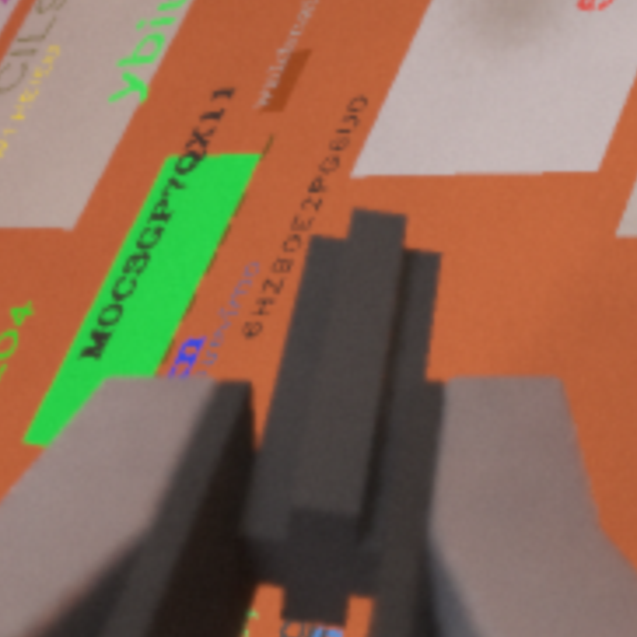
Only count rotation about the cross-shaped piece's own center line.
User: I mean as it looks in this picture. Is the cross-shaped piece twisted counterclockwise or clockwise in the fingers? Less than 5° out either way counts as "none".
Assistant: clockwise
